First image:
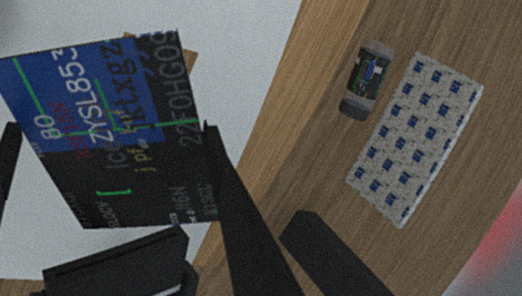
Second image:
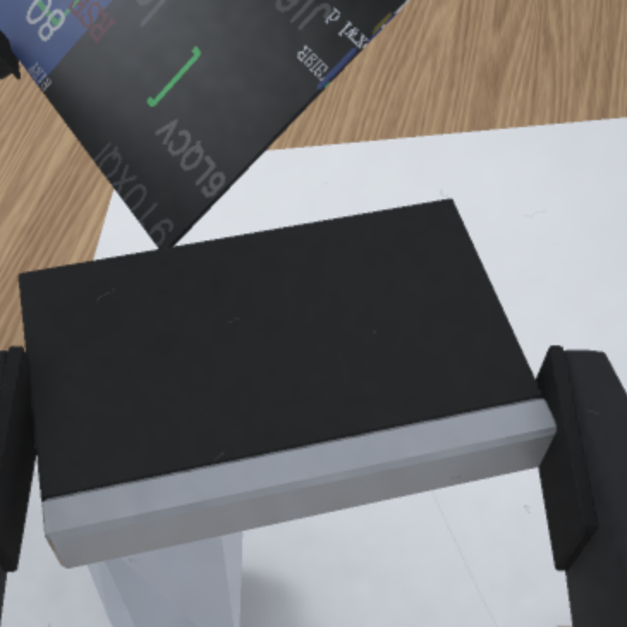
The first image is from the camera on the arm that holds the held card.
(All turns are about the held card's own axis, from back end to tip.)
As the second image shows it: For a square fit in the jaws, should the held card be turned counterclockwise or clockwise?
clockwise
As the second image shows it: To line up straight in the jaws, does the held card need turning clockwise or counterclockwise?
clockwise
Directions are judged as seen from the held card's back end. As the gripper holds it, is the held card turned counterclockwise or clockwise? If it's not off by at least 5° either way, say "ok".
clockwise
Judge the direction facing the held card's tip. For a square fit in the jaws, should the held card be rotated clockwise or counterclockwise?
clockwise
